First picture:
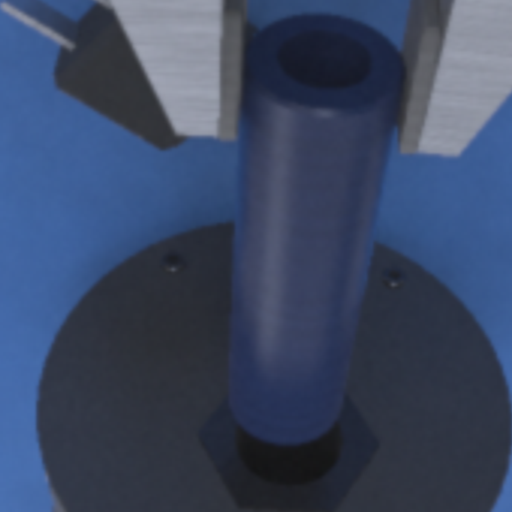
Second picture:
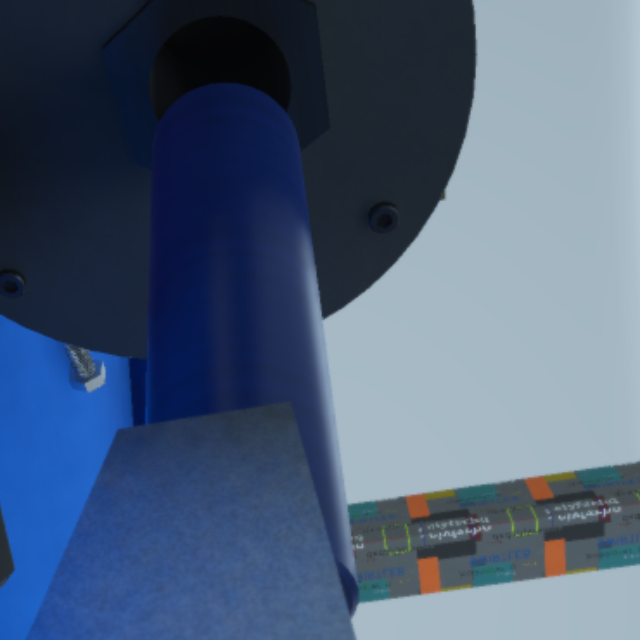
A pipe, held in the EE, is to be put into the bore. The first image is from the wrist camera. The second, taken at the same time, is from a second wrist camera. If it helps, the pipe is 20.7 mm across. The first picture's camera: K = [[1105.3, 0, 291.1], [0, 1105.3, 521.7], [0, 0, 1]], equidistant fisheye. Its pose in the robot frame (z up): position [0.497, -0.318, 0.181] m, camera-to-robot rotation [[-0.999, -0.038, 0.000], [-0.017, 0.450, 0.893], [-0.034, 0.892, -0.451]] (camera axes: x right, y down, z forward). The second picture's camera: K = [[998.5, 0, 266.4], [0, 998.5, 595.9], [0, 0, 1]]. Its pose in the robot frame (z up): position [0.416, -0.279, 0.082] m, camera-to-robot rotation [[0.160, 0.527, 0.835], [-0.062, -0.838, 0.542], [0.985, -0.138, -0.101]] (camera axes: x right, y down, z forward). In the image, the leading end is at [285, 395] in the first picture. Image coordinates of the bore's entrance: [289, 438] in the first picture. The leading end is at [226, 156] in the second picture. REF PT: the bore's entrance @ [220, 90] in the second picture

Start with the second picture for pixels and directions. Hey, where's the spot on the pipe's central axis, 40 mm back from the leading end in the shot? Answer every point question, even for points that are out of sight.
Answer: [236, 345]

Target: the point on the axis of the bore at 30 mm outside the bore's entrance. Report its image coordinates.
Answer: [226, 209]

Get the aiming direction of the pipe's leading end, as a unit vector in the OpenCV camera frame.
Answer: [-0.05, -0.81, 0.58]

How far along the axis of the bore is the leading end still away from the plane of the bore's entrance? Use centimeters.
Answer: 1.5 cm

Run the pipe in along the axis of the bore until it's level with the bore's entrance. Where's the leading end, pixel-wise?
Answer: [223, 101]

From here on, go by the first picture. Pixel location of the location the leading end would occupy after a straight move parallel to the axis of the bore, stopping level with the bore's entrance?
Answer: [280, 437]

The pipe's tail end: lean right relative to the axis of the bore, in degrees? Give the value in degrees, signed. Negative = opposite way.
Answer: 0.0

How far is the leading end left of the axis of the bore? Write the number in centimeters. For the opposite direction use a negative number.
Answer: 0.2

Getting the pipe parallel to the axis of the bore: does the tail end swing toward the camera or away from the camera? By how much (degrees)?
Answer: 0.0°
